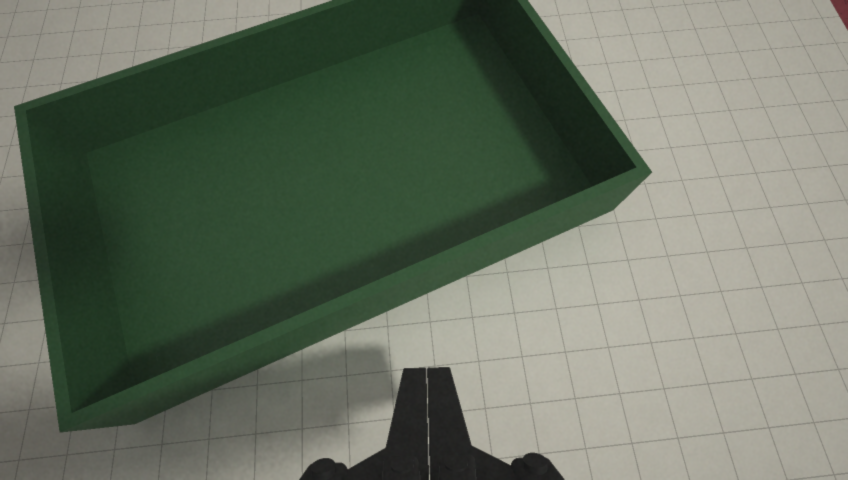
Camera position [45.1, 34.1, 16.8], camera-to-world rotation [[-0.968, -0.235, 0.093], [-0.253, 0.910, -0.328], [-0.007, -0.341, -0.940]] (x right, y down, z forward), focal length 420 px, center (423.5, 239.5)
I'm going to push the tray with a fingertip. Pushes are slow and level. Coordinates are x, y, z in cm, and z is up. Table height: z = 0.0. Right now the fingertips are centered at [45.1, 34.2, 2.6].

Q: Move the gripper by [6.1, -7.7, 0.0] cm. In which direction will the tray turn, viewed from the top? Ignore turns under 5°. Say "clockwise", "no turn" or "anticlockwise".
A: no turn

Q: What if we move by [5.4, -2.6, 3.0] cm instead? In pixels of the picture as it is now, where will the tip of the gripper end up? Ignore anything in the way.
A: [266, 250]

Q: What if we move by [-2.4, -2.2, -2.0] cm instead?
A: [503, 353]

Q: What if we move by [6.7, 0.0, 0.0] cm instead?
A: [232, 342]

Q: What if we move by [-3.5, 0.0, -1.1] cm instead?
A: [528, 424]

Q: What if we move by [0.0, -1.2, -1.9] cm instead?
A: [435, 363]

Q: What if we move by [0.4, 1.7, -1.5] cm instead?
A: [403, 444]
